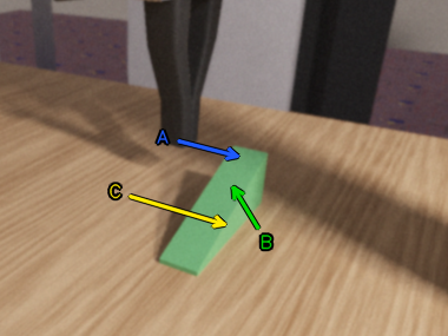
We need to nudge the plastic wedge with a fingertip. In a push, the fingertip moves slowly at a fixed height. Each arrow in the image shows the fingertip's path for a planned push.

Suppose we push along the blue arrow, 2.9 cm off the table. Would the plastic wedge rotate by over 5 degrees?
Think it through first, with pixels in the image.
The push goes from (179, 141) to (237, 156).
In the image, it goes mostly right.
The center of mass is at (225, 203). Projected to the push's height, it's at (228, 178).
The push's line passes above the center of mass.
Pushing right, above the center of mass, turns it clockwise.
Answer: Yes.
